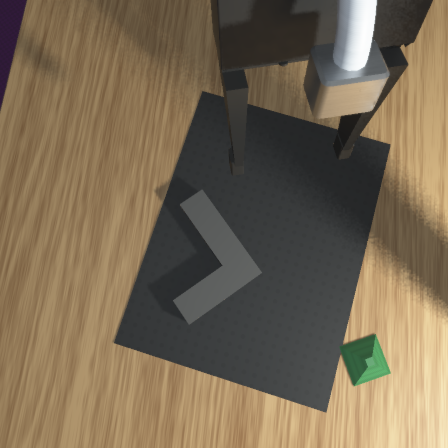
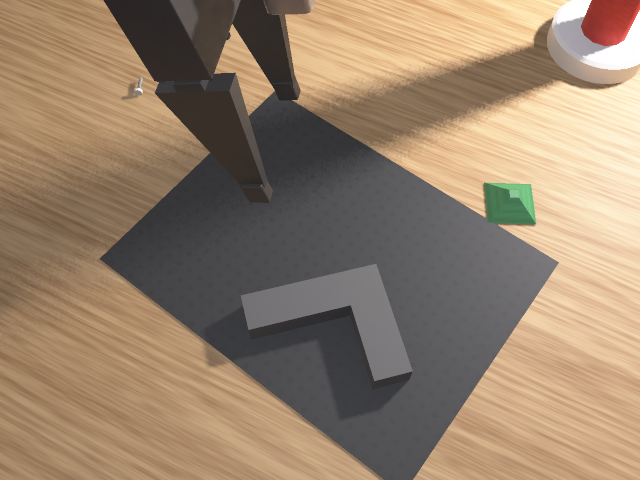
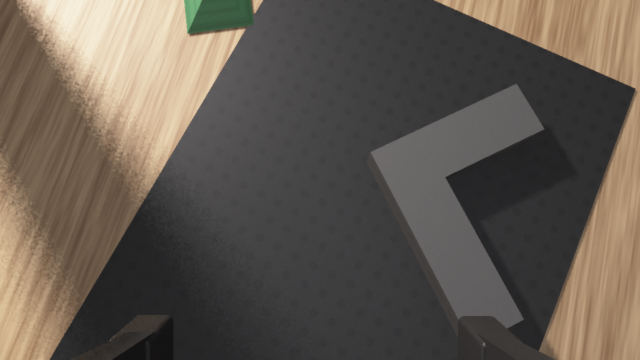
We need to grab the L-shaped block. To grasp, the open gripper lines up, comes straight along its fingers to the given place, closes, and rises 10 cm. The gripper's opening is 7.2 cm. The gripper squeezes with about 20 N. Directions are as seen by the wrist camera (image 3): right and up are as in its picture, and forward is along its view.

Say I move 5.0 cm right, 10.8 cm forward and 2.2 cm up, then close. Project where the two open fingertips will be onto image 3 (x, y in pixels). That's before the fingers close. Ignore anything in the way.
(346, 217) and (490, 218)

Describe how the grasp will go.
It's held firmly, and lifts cleanly.

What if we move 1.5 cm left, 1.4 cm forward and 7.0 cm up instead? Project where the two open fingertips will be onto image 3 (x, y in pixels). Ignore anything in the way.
(137, 79) and (389, 81)

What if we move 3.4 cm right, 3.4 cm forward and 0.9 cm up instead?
(312, 277) and (529, 278)
